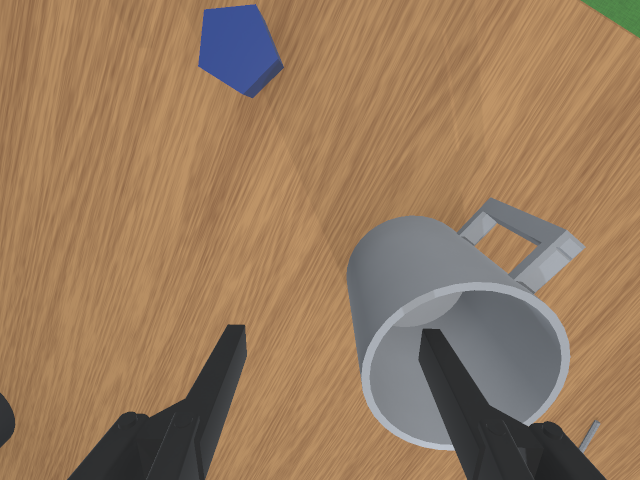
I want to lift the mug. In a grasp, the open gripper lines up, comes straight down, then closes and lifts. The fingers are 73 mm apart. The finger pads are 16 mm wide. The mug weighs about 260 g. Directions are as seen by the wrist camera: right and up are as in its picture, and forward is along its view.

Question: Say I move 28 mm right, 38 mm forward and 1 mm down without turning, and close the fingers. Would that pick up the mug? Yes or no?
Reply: Yes

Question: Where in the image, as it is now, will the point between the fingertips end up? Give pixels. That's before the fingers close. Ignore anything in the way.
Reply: (382, 323)

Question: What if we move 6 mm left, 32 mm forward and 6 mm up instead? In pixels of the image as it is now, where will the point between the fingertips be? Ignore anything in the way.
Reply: (319, 312)

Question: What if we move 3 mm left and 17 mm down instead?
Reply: (325, 383)
